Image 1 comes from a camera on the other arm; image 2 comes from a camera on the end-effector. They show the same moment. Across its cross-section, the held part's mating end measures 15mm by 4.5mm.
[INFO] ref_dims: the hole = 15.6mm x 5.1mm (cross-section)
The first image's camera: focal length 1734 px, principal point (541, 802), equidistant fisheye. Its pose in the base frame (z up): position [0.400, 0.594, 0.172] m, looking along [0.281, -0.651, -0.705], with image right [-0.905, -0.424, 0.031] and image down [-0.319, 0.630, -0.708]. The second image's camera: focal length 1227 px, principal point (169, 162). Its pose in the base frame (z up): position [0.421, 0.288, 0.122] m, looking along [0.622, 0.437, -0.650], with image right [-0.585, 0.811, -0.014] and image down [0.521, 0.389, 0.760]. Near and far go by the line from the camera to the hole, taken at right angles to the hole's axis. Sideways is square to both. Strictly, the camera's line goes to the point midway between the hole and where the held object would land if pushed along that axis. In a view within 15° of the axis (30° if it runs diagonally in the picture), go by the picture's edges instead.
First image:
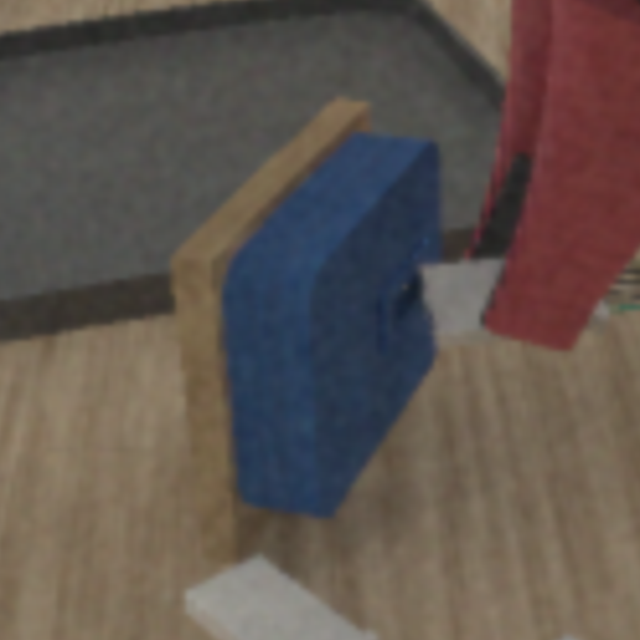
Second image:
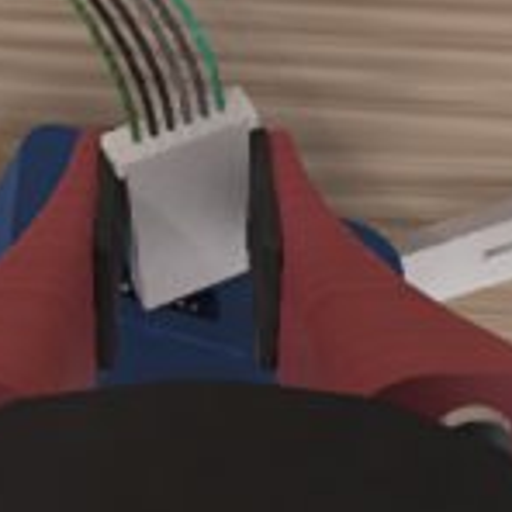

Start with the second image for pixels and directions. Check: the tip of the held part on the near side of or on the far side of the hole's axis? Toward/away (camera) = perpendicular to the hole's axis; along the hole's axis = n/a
Far side

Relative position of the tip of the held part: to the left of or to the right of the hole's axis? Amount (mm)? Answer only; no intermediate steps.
Right, 1.4 mm

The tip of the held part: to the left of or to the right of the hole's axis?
Right

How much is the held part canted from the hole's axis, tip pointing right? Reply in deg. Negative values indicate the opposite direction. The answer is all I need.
24

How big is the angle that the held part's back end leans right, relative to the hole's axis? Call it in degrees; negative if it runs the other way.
-24

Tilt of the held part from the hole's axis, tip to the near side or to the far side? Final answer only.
Far side

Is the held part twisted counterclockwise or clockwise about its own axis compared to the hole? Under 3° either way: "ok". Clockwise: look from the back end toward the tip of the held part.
Counterclockwise

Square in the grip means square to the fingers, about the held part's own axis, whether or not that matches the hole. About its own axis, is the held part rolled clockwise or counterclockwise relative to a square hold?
Counterclockwise

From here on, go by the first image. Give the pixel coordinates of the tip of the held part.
(426, 307)

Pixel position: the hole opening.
(409, 296)

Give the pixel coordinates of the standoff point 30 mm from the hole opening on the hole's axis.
(580, 322)

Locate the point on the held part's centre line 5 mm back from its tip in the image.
(455, 304)

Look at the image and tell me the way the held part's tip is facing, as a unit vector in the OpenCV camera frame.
[-0.97, 0.17, -0.18]

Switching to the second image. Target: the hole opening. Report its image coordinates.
(165, 291)

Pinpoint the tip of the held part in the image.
(193, 276)

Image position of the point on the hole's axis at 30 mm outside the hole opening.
(283, 156)

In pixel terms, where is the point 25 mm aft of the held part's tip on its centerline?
(181, 152)

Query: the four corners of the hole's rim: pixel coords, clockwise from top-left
(110, 258), (218, 290), (219, 323), (109, 292)

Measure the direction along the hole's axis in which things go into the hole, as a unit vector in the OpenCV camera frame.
[-0.44, 0.58, 0.69]

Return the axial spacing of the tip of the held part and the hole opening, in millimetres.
3.8 mm

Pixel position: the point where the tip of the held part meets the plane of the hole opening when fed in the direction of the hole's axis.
(179, 291)

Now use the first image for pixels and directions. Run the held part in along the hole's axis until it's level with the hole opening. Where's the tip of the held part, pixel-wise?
(405, 304)

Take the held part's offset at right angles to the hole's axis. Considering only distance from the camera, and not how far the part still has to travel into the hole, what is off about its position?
It is too close to the camera

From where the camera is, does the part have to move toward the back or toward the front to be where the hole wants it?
back
